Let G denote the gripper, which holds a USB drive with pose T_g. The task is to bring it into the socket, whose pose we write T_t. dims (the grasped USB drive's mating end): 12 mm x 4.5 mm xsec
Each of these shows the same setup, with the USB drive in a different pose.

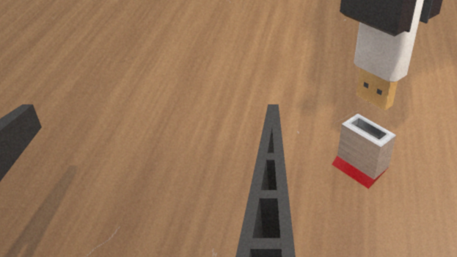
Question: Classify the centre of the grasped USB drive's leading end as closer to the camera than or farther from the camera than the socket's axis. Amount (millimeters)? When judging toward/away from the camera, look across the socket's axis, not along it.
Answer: 0.0 mm
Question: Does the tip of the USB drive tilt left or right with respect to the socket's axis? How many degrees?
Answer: 0°
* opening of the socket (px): (368, 128)

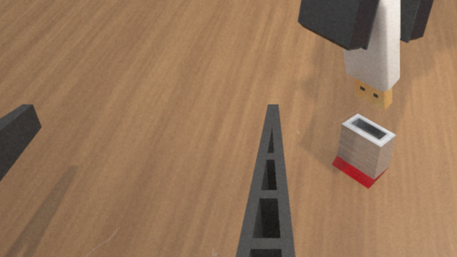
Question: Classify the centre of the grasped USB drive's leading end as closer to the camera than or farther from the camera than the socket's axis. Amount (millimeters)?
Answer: 2.3 mm farther
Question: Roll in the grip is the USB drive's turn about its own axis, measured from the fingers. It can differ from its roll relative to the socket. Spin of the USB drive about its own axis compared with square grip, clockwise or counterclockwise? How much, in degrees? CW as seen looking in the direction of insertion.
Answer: 9° counterclockwise
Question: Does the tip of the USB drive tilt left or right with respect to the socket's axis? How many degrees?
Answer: 9° right
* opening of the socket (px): (368, 128)

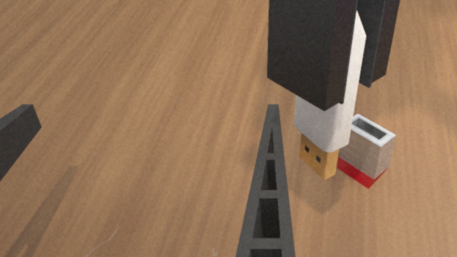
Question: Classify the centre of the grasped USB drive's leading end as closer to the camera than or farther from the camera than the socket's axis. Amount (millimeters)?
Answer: 24.8 mm closer
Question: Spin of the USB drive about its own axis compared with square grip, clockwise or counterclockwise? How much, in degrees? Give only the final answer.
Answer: 9° clockwise
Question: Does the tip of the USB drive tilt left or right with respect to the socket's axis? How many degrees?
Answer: 0°
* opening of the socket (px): (368, 128)

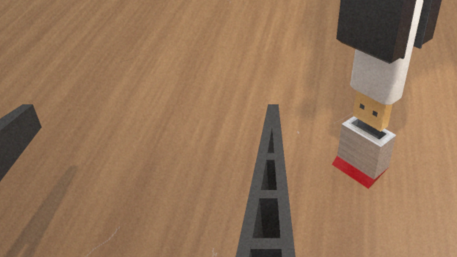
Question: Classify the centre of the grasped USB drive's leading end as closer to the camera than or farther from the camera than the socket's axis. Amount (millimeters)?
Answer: 0.1 mm closer
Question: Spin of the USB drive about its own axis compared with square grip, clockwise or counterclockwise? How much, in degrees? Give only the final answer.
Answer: 1° clockwise
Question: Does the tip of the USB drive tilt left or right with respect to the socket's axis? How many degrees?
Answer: 0°
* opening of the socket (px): (368, 128)
